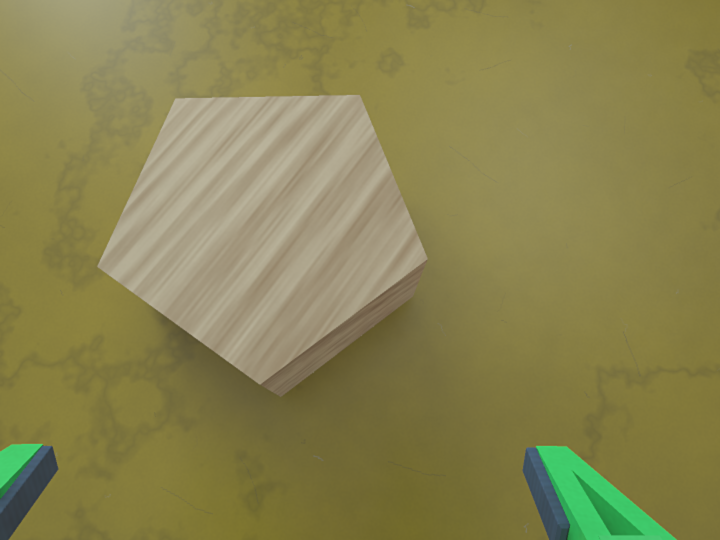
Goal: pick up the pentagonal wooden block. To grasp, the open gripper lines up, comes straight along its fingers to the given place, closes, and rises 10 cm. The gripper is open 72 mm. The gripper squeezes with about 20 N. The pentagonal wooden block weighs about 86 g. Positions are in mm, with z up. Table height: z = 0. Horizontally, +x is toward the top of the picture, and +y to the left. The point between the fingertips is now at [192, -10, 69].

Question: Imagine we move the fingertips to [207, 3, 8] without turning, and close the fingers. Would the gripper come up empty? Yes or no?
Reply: Yes
